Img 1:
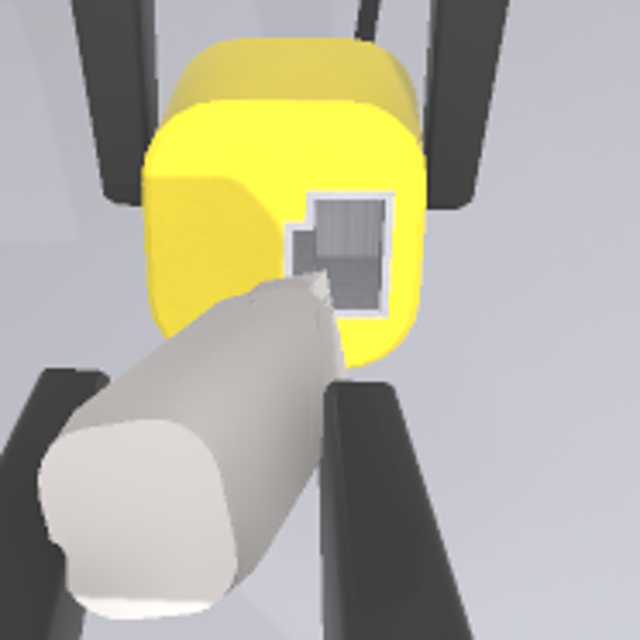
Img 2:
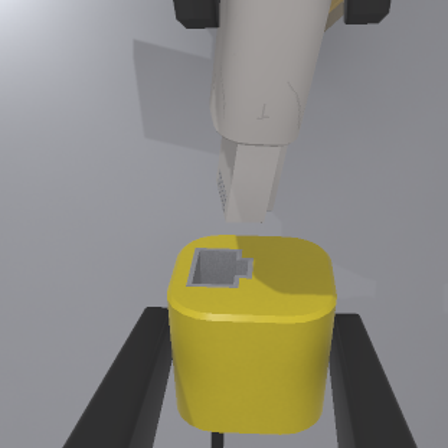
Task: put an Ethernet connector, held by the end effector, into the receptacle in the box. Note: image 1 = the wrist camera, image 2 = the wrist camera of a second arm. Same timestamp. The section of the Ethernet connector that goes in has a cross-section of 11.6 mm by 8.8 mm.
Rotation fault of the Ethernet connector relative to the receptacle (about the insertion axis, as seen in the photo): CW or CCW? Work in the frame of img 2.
CCW
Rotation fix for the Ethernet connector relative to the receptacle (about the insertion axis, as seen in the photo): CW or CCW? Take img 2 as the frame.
CW
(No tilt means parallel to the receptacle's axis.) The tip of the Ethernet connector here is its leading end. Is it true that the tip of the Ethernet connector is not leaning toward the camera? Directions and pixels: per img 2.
Yes
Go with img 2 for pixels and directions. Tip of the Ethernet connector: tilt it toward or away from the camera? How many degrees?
Toward, 14°
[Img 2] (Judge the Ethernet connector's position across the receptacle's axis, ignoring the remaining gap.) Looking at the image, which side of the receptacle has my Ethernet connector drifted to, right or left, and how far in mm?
Right, 4 mm
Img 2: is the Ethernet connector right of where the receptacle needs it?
yes
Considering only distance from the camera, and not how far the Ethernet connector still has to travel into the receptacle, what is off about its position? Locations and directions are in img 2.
It is too far from the camera
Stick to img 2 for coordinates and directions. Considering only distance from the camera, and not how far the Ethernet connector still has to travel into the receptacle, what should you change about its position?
Move it closer to the camera
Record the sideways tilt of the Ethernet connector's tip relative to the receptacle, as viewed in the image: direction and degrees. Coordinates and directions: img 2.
Left, 8°
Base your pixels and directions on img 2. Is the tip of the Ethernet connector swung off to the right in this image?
No.
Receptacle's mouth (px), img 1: [348, 255]
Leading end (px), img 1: [304, 333]
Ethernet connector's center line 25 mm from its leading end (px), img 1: [248, 396]
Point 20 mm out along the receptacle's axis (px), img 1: [346, 339]
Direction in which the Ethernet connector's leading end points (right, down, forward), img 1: [0.25, -0.31, 0.92]
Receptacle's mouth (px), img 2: [215, 266]
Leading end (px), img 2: [239, 201]
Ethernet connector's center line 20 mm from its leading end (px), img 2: [258, 90]
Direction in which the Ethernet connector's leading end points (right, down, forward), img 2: [-0.16, 0.62, 0.77]
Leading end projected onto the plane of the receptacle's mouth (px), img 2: [239, 257]
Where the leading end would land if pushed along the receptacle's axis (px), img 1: [308, 289]
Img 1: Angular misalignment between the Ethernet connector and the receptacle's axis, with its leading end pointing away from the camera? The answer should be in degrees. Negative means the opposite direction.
13
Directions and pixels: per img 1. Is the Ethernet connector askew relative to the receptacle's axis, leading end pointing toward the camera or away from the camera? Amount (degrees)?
13 degrees away
